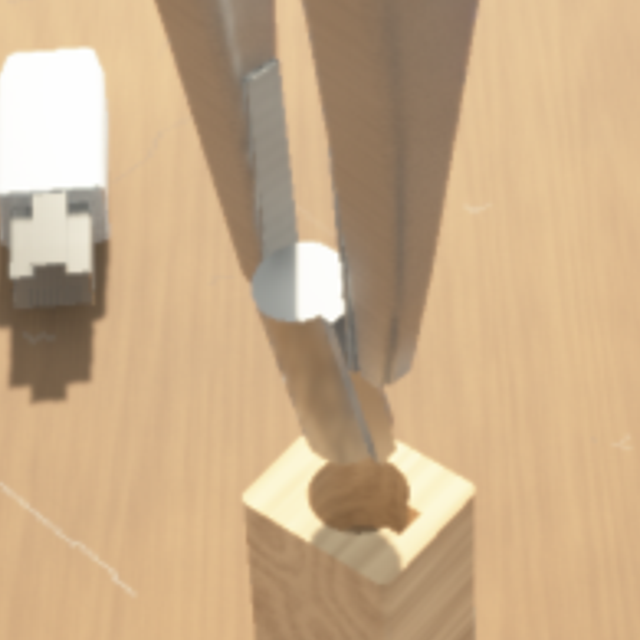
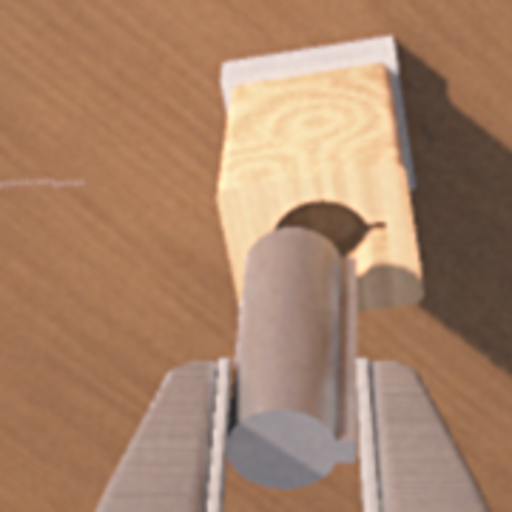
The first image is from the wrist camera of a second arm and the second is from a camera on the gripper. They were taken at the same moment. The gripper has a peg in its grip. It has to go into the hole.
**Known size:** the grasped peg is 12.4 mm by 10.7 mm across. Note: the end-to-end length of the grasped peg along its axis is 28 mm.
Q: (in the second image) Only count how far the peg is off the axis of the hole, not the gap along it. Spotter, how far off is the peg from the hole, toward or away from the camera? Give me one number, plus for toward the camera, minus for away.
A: +1.7 mm
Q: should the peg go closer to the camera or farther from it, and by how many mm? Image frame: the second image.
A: farther from the camera, 1.7 mm
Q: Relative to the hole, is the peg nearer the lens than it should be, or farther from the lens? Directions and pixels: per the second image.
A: Nearer
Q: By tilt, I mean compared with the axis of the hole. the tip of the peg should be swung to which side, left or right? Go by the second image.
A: left
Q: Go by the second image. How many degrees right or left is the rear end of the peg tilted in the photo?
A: 2° left.
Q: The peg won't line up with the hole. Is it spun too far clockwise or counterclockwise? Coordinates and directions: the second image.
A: It's spun 10° too far clockwise.
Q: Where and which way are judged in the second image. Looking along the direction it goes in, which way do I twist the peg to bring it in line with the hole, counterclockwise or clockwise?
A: Twist it 10° counterclockwise.
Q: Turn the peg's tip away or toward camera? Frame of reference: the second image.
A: away
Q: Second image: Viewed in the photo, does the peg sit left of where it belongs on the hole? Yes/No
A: Yes
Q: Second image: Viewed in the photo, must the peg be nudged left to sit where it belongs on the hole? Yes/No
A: No
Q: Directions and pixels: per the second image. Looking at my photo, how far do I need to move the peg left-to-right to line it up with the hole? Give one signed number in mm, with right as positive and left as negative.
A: +3.2 mm
